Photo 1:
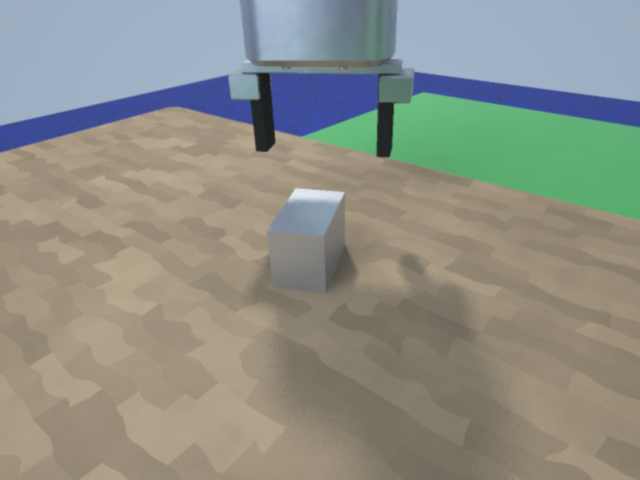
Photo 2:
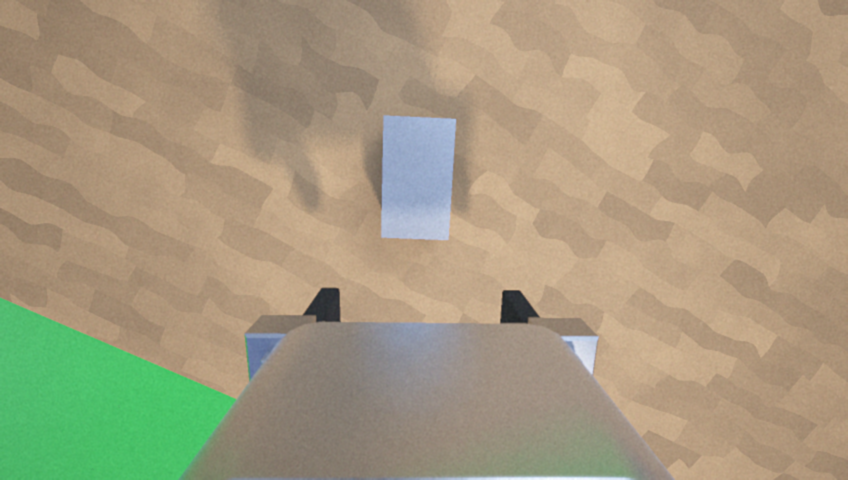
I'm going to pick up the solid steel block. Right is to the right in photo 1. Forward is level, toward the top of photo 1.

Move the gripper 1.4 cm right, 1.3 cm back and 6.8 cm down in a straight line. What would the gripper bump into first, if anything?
The table
